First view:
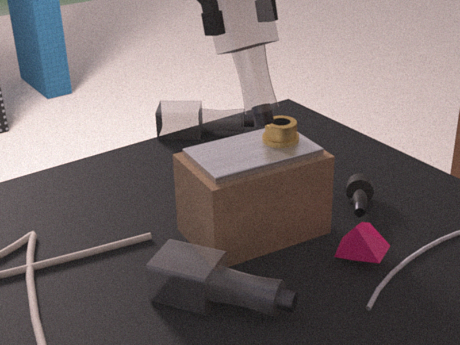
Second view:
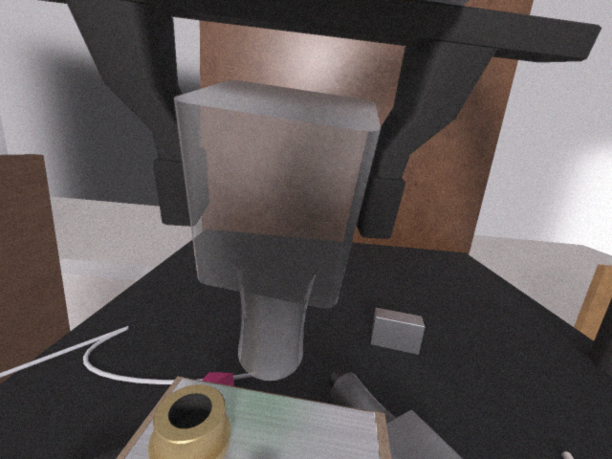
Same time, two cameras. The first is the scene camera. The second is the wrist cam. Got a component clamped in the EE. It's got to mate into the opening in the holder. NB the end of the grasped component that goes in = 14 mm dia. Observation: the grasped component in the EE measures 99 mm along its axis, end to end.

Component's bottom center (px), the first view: (265, 124)
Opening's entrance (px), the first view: (281, 121)
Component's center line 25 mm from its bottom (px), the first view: (257, 89)
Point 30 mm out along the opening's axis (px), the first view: (281, 84)
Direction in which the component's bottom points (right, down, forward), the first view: [0.23, 0.95, 0.23]
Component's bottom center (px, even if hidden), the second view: (269, 364)
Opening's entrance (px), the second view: (190, 409)
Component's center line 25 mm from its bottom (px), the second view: (272, 324)
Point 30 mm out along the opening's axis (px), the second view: (188, 338)
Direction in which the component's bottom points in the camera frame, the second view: [-0.11, 0.82, 0.56]
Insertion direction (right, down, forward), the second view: [-0.09, 0.96, 0.27]
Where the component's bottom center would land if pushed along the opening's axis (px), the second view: (268, 384)
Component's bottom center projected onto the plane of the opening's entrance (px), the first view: (265, 136)
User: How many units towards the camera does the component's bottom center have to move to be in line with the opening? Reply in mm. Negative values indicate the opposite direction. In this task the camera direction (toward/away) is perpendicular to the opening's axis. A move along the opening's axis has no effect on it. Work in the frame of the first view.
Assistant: -28
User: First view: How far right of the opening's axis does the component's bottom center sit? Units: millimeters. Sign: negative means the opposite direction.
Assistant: -12
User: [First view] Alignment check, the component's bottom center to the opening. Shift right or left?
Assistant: Right
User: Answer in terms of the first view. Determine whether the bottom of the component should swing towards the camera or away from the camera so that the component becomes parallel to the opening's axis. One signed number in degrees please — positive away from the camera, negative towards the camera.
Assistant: 13
